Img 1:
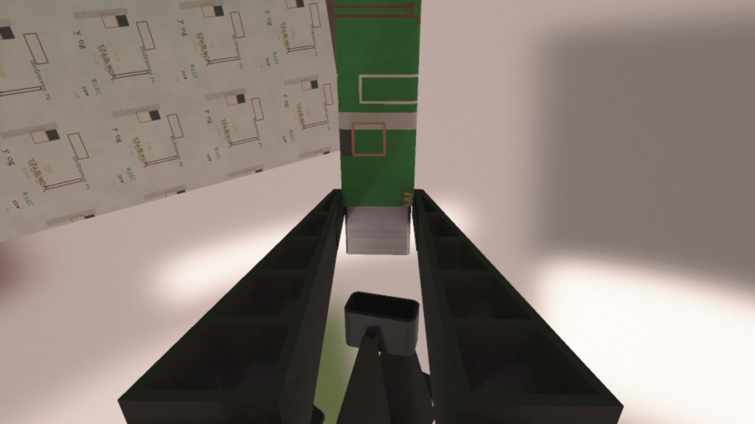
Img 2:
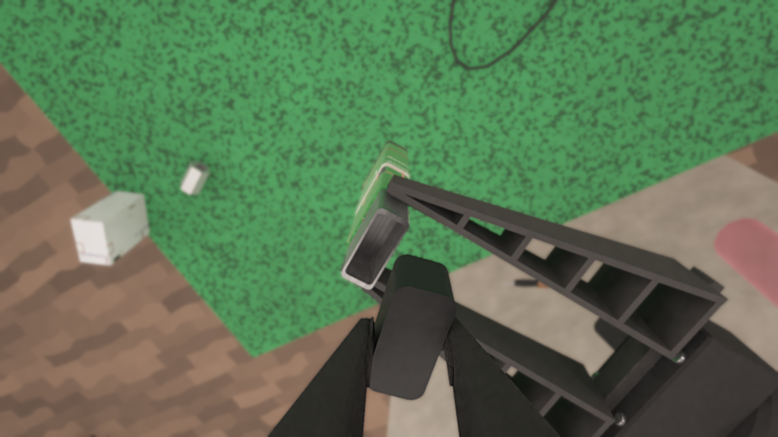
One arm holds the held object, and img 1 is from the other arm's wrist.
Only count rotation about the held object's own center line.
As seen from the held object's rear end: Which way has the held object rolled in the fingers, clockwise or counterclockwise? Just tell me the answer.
clockwise
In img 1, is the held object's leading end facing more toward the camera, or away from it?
toward
